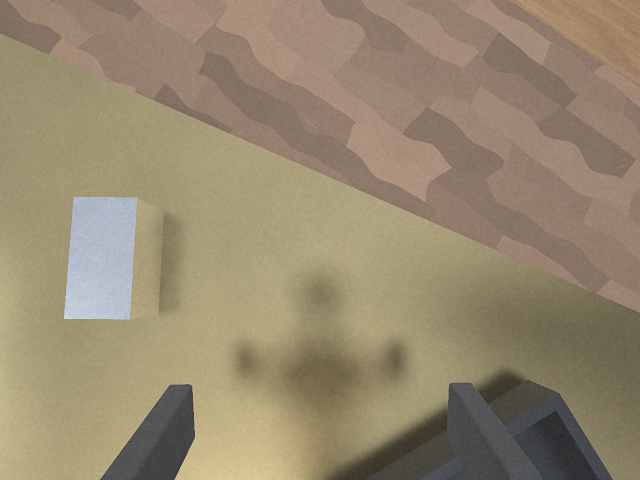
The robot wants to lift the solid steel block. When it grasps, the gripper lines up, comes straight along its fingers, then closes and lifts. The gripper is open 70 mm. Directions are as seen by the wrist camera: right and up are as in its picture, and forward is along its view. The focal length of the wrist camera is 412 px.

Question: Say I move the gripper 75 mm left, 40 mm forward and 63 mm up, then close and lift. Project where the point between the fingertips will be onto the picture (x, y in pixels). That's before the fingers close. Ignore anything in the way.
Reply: [118, 197]

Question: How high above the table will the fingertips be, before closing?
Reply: 11 mm

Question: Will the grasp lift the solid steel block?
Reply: Yes.

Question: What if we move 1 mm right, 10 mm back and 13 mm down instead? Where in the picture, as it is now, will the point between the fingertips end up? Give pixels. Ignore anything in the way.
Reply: [326, 479]

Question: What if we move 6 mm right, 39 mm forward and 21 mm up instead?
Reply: [337, 310]

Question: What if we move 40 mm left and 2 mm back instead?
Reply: [172, 413]

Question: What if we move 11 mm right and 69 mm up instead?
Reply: [359, 161]

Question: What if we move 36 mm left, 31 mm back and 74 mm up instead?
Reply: [143, 106]

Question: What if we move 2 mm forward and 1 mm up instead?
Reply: [320, 403]

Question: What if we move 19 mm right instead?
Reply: [390, 410]
